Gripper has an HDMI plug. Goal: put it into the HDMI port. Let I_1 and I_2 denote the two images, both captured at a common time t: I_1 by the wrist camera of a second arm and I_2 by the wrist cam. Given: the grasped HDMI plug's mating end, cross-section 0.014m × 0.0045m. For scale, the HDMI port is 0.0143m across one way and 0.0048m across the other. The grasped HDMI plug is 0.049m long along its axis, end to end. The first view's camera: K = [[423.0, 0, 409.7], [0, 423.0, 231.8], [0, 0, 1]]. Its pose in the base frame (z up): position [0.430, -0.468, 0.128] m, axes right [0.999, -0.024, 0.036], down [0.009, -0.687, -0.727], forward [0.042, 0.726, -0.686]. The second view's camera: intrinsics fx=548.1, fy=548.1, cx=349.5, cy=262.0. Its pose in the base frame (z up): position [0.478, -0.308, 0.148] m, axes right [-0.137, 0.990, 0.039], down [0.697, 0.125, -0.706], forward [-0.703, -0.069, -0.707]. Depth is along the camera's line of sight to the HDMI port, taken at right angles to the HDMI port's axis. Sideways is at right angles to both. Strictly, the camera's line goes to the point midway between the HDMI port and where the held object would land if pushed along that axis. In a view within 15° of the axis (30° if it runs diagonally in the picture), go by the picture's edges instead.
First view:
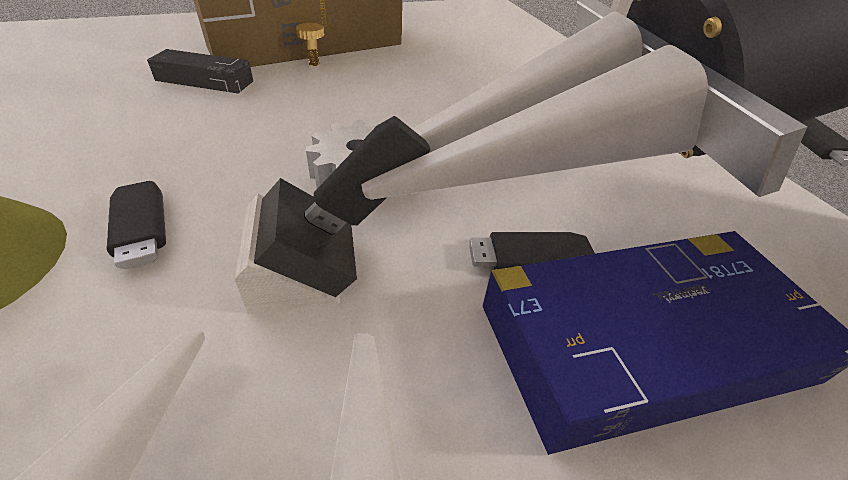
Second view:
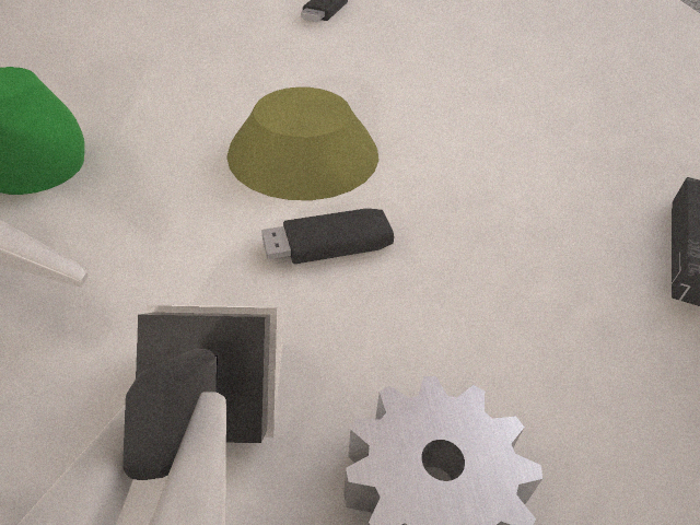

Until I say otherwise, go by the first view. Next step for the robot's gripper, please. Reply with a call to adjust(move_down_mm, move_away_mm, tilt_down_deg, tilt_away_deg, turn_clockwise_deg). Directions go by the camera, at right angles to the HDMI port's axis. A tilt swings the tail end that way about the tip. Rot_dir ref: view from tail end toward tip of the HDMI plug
adjust(-0.1, -0.1, 0, 0, 0)
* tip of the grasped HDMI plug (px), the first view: [320, 224]
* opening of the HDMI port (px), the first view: [320, 224]
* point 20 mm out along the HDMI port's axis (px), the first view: [354, 190]
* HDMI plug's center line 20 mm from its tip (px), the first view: [355, 190]
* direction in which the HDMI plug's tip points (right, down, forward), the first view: [-0.69, 0.59, 0.41]
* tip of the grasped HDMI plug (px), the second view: [207, 382]
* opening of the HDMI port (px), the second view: [207, 382]
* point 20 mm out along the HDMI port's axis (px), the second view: [188, 397]
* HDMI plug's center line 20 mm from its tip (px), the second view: [187, 398]
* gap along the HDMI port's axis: 0.2 mm
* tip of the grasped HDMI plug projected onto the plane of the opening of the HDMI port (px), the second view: [207, 382]
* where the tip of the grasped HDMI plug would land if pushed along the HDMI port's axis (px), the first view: [320, 224]
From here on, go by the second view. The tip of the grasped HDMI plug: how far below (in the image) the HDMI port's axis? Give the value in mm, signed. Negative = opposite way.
+0.1
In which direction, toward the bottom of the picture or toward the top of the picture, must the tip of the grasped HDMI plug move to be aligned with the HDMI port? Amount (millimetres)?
up, 0.1 mm
